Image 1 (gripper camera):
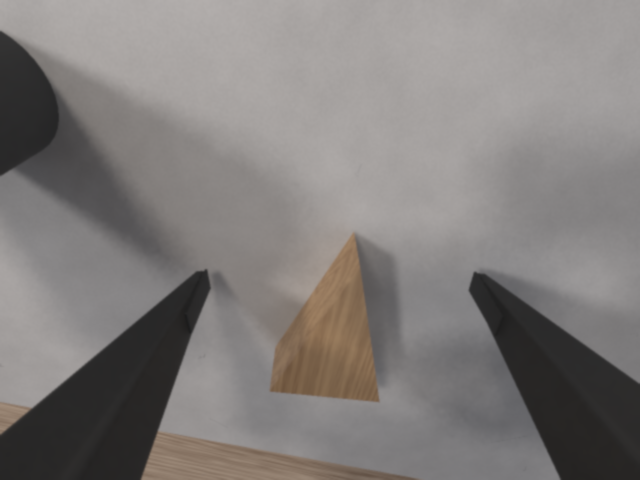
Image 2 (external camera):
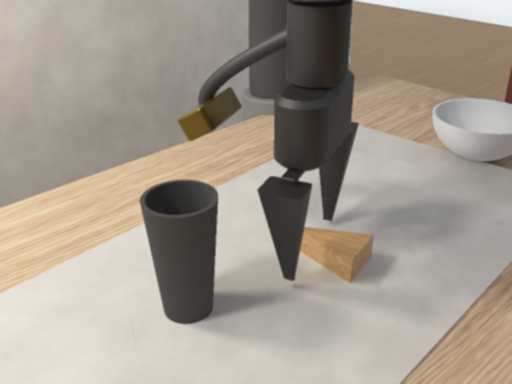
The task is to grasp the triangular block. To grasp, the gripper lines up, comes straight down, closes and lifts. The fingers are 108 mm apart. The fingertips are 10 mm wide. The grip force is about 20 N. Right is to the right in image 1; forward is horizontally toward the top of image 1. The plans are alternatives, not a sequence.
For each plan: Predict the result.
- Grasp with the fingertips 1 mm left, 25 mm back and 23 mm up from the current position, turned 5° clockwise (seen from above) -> A finger catches its edge, and pushes it aside.
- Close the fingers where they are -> It's held firmly, and lifts cleanly.
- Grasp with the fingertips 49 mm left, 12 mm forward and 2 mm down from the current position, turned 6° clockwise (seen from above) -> A finger hits the triangular block on the way in.
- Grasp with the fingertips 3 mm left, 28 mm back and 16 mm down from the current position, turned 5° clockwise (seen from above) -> A finger hits the table on the way in.
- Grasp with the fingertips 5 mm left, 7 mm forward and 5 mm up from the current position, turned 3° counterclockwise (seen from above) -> It's held firmly, and lifts cleanly.
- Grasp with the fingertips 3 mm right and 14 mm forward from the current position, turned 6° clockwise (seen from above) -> It's held firmly, and lifts cleanly.
